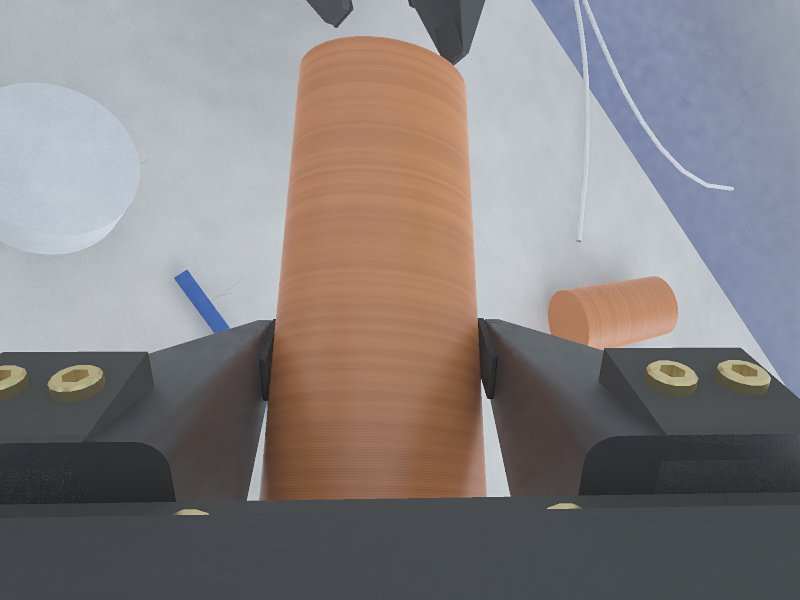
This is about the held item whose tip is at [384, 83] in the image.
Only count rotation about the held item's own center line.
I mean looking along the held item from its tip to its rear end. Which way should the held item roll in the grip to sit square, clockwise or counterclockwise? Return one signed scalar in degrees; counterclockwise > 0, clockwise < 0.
-14

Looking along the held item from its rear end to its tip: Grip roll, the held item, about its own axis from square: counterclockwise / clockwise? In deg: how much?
clockwise, 14°
